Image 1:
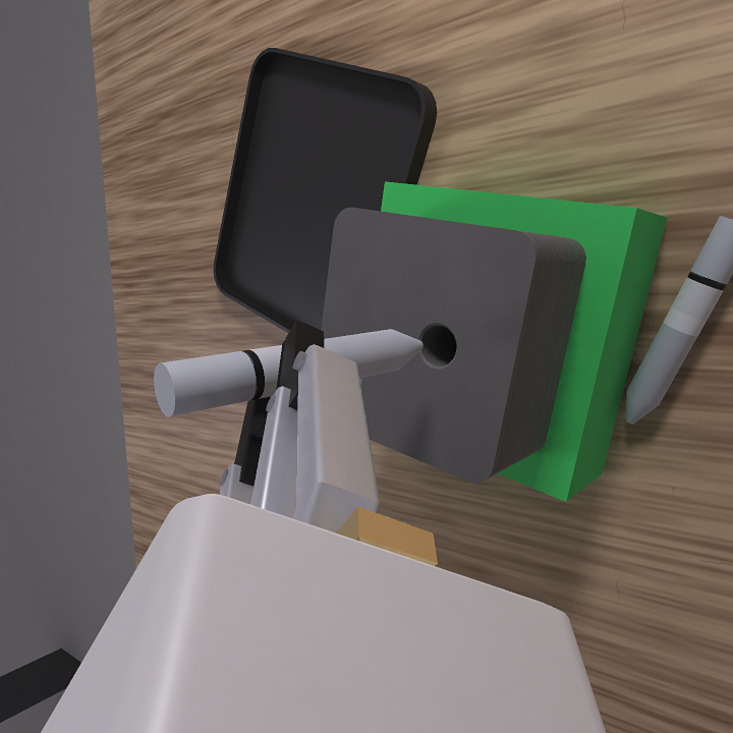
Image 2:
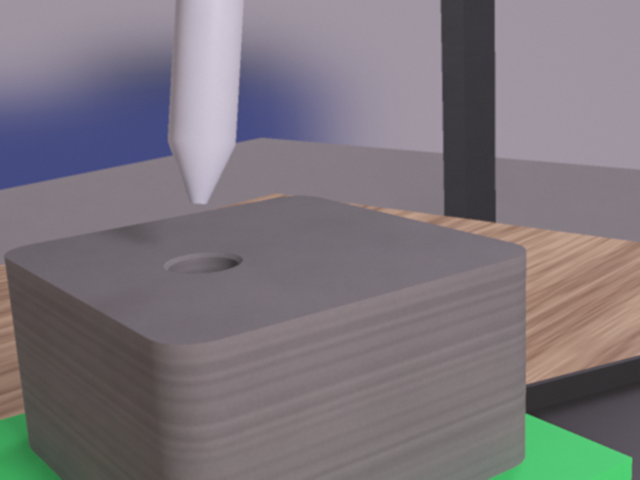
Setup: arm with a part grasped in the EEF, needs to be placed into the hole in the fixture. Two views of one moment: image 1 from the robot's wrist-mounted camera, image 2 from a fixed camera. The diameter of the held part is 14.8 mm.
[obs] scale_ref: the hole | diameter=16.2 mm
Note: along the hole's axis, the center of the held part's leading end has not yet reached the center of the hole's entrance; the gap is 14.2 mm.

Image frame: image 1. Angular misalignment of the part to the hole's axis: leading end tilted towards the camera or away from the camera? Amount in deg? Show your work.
If it were straight, the part would be seen about 34° from end-on
It's seen about 47° from end-on
Its tail end leans 47 - 34 = 13° away from the camera, so its leading end points towards the camera
Answer: Towards, 13 deg

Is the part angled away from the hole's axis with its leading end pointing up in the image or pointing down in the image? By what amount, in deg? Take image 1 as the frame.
Up, 1 deg

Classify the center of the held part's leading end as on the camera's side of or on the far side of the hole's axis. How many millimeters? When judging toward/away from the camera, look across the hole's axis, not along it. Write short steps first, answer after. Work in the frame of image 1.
Image 1: leading end at (419, 345), hole at (437, 346)
Image 2: leading end at (198, 203), hole at (203, 262)
Let g be the gap along the axis, d the offset away from image 1's camera, and s the offset downward in image 1
s ≈ -1.3 mm
In image 1 it looks 6.2 mm out along the axis: 0.54 g + 0.84 d = 6.2
In image 2 it looks 13.2 mm out along the axis: 0.97 g + 0.2 d + 0.17 s = 13.2
Solving: g = 14.2 mm, d = -1.7 mm
Answer: Camera's side, 1.7 mm

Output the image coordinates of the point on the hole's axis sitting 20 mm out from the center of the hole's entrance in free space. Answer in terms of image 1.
(407, 350)

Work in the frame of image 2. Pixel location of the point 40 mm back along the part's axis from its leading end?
(208, 21)

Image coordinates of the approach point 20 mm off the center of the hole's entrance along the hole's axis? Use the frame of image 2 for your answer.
(196, 176)

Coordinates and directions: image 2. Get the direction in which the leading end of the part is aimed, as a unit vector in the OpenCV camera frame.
[-0.06, 1.00, 0.05]

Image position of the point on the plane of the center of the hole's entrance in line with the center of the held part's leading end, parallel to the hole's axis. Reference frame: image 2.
(203, 265)

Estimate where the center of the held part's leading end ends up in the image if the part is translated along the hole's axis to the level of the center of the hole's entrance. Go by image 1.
(440, 342)
